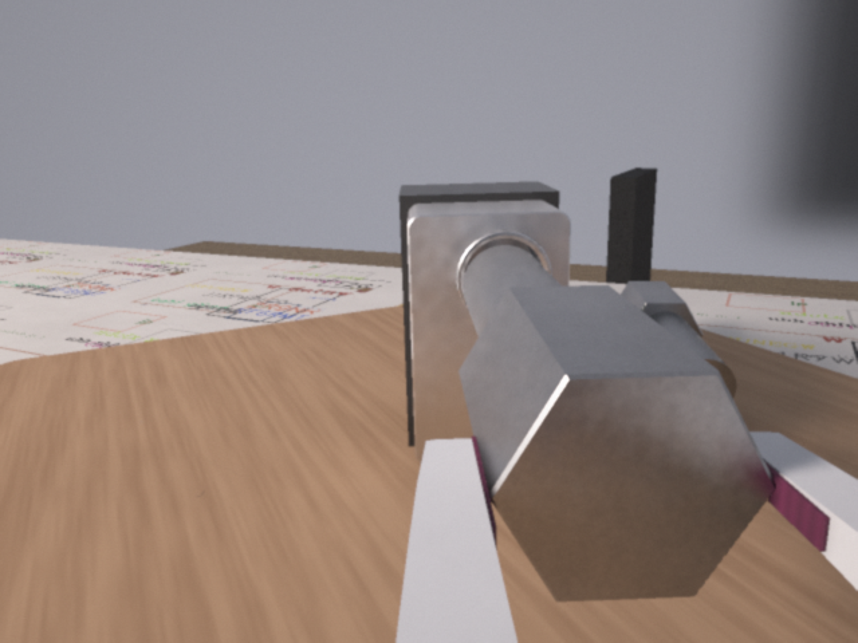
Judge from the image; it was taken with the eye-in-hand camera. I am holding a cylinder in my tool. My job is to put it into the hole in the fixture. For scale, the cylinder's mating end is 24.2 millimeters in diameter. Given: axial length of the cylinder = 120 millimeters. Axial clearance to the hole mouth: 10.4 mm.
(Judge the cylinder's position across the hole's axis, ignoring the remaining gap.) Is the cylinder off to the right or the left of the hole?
It's off to the left.
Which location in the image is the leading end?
(503, 285)
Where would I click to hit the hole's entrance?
(504, 279)
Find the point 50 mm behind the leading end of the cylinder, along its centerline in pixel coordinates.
(534, 335)
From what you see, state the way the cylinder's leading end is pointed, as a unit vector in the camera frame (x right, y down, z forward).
[-0.04, -0.27, 0.96]
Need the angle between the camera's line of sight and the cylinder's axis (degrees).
15 deg
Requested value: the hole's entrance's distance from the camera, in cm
21.7 cm
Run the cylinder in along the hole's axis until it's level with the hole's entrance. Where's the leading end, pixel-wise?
(499, 278)
